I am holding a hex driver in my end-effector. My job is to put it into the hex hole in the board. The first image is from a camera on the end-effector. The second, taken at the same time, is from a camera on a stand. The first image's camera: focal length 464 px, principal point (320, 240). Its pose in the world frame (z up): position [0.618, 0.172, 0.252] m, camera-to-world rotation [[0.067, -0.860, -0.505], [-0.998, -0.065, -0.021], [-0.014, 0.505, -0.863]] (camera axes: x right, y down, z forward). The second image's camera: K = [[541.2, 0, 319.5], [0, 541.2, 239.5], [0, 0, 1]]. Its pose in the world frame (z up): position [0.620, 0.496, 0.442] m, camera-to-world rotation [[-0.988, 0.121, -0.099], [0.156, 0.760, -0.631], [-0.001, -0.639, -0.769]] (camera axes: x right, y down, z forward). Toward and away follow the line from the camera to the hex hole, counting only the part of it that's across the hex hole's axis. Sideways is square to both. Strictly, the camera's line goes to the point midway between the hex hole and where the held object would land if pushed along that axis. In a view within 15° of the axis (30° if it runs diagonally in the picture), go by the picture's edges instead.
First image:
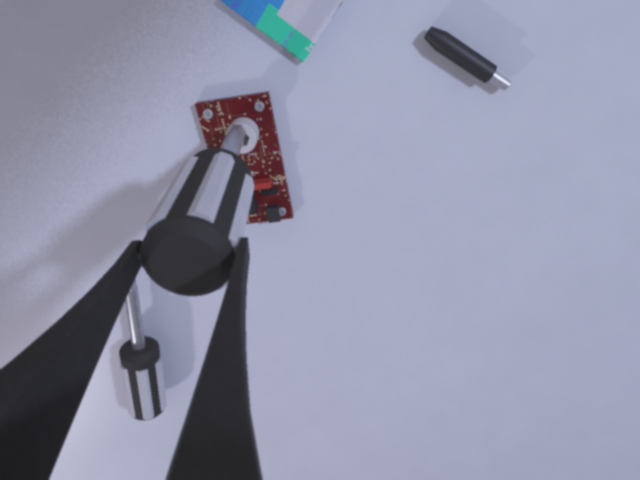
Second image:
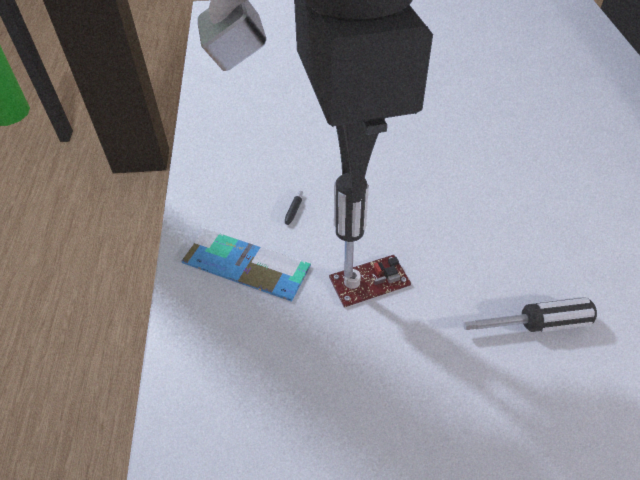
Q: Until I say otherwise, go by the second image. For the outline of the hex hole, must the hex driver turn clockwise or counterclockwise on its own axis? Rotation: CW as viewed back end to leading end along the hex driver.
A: Counterclockwise
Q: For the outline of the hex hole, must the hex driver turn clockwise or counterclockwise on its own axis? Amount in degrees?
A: Counterclockwise, 8°
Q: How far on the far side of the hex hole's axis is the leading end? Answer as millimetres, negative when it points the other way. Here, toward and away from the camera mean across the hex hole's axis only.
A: -2.0
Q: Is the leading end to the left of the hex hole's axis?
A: Yes
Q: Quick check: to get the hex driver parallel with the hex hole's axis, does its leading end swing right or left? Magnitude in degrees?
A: Left, 1°
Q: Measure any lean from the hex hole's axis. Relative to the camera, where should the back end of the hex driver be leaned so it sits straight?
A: Toward the camera
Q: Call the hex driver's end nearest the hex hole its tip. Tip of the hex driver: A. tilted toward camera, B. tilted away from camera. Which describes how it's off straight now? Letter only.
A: A
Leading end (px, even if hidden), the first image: (237, 131)
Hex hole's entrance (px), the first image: (240, 138)
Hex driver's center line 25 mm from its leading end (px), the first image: (230, 149)
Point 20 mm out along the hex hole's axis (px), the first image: (233, 153)
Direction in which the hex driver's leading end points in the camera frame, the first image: [-0.04, -0.50, 0.86]
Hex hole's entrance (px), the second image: (352, 275)
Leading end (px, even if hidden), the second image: (348, 275)
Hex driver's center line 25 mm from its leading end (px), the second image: (348, 257)
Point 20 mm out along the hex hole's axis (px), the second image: (353, 262)
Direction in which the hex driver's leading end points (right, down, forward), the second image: [0.02, 0.68, 0.74]
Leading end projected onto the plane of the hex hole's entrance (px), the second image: (348, 276)
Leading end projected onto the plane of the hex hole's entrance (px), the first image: (238, 129)
